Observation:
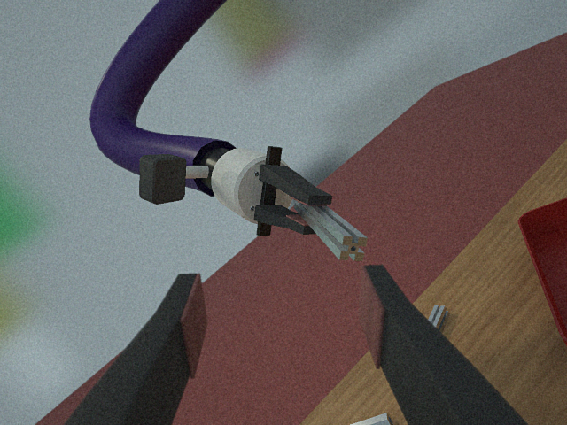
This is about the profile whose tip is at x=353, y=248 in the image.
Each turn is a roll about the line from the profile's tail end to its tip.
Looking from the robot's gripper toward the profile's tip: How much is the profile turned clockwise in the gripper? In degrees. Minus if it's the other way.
0
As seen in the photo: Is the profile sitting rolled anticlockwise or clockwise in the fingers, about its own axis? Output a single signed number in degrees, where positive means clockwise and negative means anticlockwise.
0
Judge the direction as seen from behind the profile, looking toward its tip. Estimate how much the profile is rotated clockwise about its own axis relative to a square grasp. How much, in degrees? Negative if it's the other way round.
0
